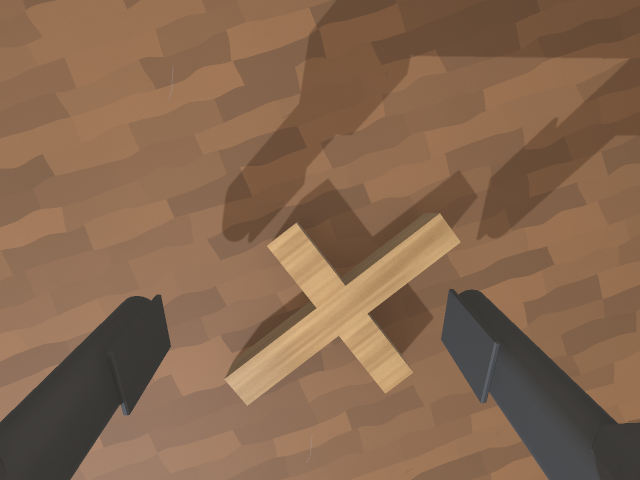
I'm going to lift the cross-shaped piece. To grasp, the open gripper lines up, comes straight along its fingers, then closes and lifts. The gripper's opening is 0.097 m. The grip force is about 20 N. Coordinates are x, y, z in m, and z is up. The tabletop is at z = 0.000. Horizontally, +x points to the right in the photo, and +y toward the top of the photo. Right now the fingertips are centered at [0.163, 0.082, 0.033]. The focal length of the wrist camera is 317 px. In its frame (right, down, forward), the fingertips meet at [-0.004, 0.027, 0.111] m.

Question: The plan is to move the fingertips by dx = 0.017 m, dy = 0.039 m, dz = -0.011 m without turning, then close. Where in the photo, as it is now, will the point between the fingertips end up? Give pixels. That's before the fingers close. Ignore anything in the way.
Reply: [351, 206]

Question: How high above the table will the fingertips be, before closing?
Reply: 0.022 m

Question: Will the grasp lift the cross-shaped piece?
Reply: No

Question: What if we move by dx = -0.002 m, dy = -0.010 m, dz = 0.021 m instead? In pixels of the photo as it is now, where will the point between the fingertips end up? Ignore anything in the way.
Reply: [302, 377]

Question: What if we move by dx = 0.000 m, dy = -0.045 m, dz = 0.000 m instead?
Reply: [308, 437]

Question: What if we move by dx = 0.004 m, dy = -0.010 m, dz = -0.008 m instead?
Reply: [319, 336]
